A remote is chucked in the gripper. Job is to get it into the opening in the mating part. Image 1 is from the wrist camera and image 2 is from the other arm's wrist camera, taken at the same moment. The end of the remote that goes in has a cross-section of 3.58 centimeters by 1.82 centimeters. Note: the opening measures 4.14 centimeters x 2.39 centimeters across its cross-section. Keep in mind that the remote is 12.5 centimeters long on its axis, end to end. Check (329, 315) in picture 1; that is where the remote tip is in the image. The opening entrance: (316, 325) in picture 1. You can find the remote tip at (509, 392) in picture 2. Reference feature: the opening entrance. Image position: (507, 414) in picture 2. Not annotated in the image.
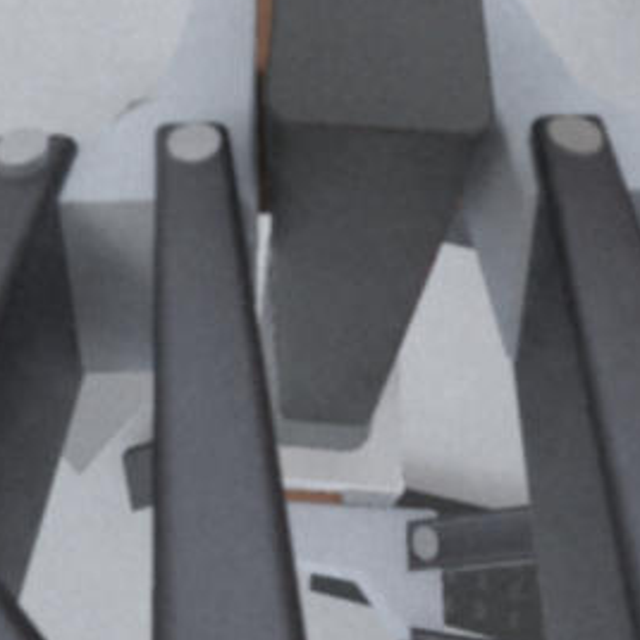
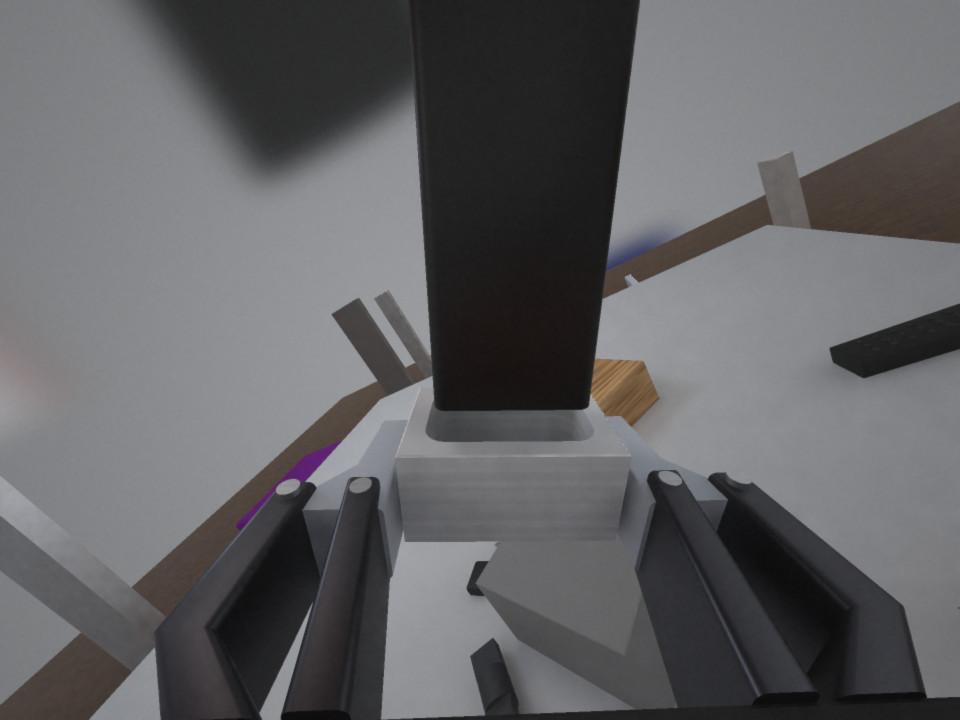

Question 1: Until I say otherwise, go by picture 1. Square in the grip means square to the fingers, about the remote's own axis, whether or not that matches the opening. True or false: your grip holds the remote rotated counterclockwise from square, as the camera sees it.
False

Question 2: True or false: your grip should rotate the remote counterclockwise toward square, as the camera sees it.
True

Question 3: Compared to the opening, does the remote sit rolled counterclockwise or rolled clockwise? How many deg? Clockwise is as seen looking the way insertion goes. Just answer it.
0°

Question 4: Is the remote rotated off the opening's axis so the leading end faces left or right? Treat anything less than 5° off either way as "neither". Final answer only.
neither
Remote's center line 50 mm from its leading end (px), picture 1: (340, 228)
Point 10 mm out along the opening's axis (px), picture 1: (318, 312)
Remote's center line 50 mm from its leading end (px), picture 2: (515, 163)
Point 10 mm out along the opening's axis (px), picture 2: (508, 380)
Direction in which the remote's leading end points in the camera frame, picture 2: [0.01, 0.93, 0.37]
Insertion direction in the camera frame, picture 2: [0.00, 0.93, 0.37]
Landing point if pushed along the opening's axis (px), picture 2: (508, 419)
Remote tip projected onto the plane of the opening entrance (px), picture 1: (327, 326)
